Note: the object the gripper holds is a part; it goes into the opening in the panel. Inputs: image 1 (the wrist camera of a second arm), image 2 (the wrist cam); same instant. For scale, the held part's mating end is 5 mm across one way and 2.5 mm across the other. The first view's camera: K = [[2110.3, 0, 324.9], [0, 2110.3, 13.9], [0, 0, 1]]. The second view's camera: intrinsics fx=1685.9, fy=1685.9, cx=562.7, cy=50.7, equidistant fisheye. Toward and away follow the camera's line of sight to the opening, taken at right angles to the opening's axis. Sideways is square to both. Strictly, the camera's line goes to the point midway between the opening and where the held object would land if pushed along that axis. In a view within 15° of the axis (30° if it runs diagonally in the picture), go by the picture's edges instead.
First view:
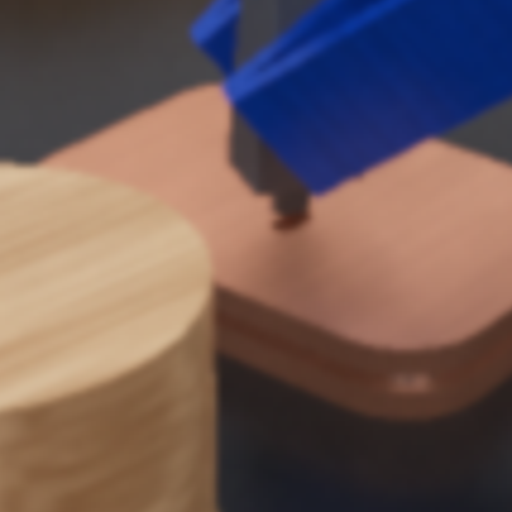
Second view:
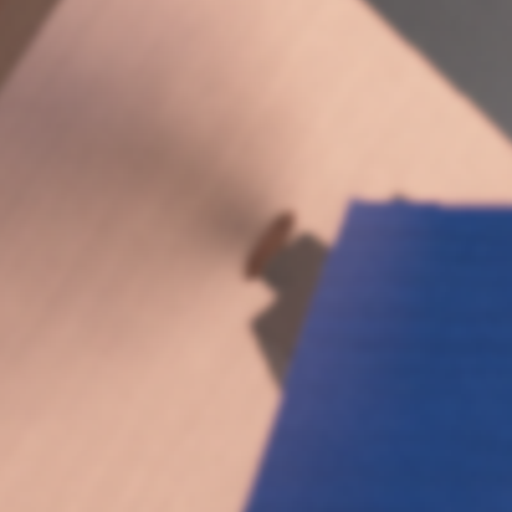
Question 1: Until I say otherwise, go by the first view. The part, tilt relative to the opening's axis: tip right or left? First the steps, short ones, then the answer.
Tip at (290, 208)
20 mm back along its center line: (306, 54)
If it were straight, that would be at (289, 48)
The difference has a component of 16.2 px right
At about 9.04 px/mm, that's 16.2 / 9.04 = 1.8 mm
Its rear end leans asin(1.8 / 20) = 5° that way, so its tip points left
Answer: Left
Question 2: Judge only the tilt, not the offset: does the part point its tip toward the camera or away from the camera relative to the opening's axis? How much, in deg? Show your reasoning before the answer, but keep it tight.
If it were straight, the part would be seen about 62° from end-on
It's seen about 58° from end-on
Its rear end leans 62 - 58 = 4° toward the camera, so its tip points away from the camera
Answer: Away, 4°
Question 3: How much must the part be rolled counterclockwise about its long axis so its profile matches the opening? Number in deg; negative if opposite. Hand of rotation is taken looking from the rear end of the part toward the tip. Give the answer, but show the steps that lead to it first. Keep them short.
Across its tip, its midline runs from (270, 212) to (309, 205)
Matched to the opening, that would run from (276, 216) to (303, 200)
So it's rolled about 25° clockwise
Answer: 25
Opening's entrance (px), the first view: (292, 220)
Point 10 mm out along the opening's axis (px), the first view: (292, 142)
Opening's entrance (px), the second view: (269, 246)
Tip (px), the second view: (287, 258)
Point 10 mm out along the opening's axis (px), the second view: (380, 323)
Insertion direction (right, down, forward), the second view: [-0.78, -0.43, 0.45]
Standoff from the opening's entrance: 1.5 mm
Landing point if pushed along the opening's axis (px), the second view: (271, 247)
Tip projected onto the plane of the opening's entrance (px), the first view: (290, 219)
